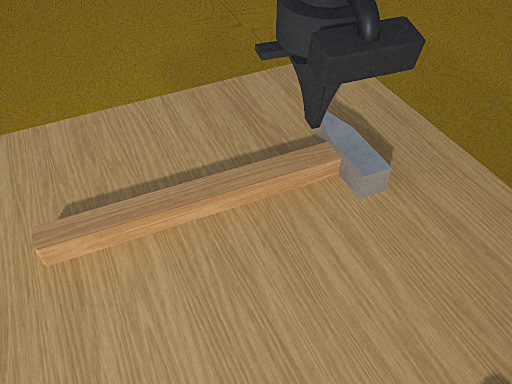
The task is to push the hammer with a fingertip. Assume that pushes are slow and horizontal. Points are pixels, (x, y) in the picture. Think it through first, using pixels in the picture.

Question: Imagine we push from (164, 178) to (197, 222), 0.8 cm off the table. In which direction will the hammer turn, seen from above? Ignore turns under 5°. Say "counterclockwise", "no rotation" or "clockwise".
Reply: Center of mass: (329, 159)
Looking along the push, its line passes 12.7 cm right of the center of mass.
Pushing on the right turns it counterclockwise.
Answer: counterclockwise
